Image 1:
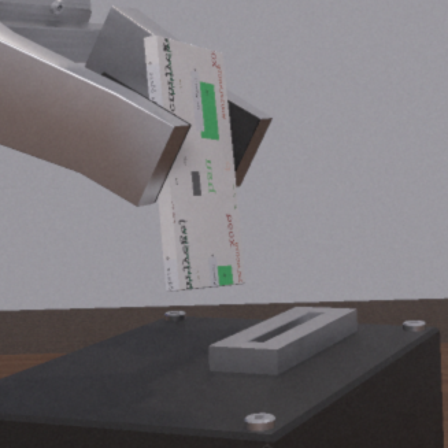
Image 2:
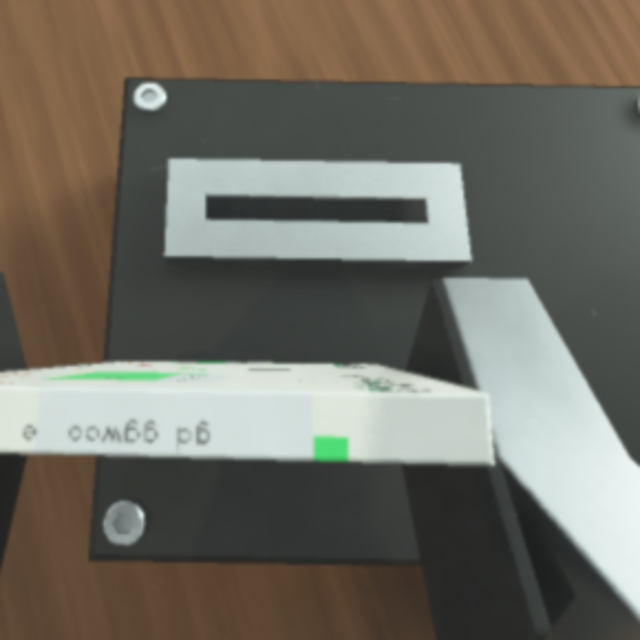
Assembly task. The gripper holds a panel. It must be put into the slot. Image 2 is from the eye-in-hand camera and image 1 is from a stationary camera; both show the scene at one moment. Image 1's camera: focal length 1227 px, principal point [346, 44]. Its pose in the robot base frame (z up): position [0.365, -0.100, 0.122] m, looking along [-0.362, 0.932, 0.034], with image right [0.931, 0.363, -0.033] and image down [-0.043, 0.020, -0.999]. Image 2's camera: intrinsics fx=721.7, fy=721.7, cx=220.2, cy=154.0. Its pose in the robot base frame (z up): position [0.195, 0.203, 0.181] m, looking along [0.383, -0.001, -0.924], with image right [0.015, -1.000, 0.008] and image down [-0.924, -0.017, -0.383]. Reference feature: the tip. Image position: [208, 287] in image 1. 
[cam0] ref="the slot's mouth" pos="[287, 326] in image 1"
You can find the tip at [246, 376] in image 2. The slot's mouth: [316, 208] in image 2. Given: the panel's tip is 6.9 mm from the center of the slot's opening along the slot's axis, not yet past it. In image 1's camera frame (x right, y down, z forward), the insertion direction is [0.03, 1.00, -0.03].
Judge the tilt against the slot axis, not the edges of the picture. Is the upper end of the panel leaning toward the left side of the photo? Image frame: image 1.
Yes

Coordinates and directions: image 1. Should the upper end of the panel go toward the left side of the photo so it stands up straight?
No

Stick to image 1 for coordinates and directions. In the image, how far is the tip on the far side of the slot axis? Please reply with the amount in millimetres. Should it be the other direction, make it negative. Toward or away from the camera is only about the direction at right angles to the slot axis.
24

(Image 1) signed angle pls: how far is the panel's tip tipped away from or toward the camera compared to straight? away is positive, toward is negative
-9°

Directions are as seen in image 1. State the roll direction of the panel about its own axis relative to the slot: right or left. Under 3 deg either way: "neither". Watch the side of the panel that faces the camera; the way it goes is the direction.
neither
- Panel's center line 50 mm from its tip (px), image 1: [191, 106]
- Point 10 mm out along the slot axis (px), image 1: [286, 286]
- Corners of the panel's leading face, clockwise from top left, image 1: [166, 292], [179, 290], [245, 283], [233, 285]
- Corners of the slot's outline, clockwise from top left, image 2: [205, 194], [426, 198], [428, 222], [204, 218]
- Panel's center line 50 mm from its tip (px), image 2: [203, 401]
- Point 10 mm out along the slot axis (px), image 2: [324, 189]
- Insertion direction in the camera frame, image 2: [-0.01, 0.38, 0.92]
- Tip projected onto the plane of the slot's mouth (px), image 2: [244, 380]
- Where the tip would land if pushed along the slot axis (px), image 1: [208, 313]
